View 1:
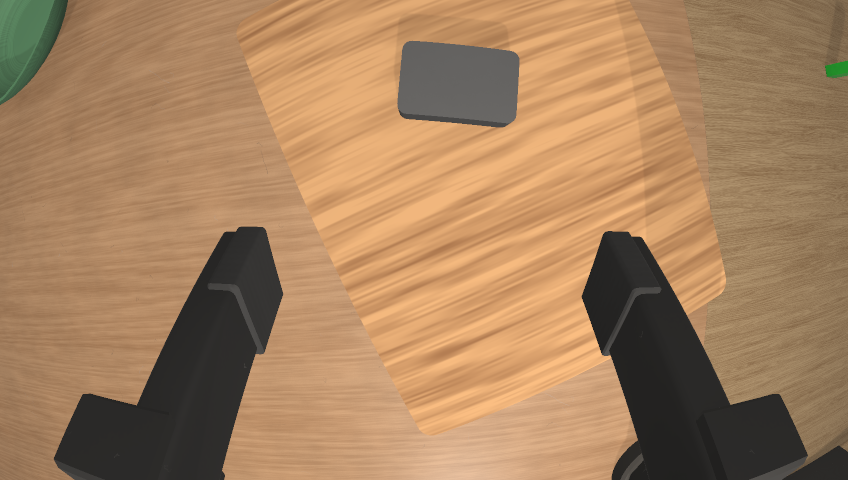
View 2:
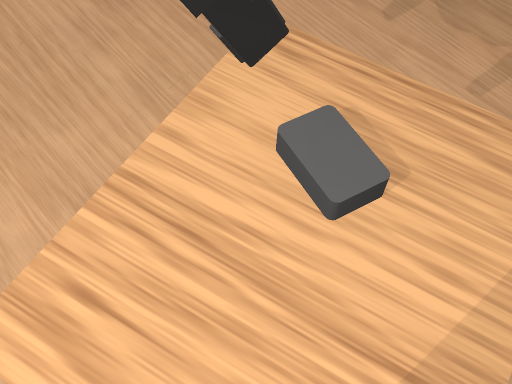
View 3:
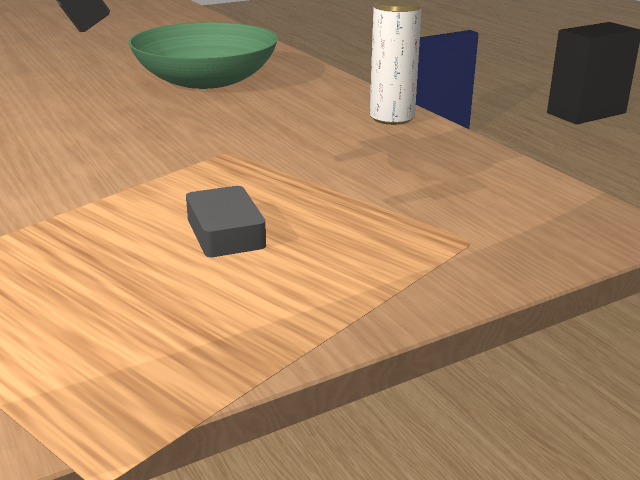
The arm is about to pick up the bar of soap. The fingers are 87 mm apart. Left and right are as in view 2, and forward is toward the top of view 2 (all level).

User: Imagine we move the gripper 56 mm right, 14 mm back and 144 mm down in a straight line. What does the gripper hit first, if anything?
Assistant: Nothing
